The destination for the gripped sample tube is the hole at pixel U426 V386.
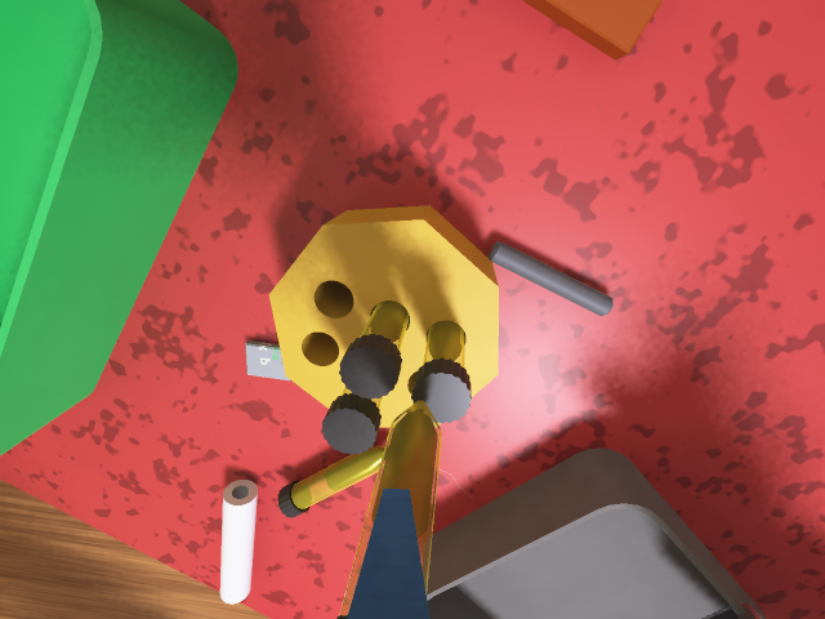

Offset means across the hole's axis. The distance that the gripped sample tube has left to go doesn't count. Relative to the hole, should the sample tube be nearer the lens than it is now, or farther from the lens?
Farther
